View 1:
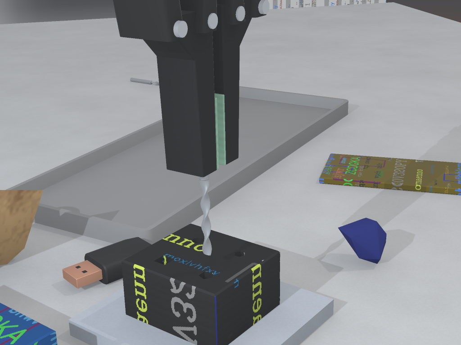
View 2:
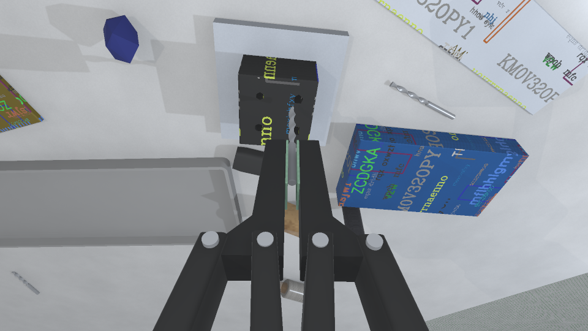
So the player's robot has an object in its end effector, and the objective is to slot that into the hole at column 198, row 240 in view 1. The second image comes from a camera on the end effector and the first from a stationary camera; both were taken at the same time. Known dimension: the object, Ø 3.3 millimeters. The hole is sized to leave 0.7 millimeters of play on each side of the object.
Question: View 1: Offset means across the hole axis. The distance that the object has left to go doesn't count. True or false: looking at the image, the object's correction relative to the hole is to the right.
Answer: False
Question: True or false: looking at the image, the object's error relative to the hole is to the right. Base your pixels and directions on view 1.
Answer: True
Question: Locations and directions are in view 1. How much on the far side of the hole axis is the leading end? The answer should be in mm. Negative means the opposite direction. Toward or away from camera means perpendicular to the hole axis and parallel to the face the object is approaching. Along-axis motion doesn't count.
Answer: -23.9
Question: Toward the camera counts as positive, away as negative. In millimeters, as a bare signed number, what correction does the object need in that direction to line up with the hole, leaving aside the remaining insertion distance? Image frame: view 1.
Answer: -23.9
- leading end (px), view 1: [207, 253]
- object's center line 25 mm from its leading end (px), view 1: [204, 186]
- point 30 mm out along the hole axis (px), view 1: [195, 166]
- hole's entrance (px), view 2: [259, 127]
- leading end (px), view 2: [292, 109]
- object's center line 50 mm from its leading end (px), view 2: [292, 182]
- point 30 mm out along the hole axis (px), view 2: [253, 165]
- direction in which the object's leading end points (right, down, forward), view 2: [0.00, -0.68, 0.73]
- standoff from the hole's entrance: 6.6 mm
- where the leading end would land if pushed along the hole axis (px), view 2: [292, 101]
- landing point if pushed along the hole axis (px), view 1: [207, 270]
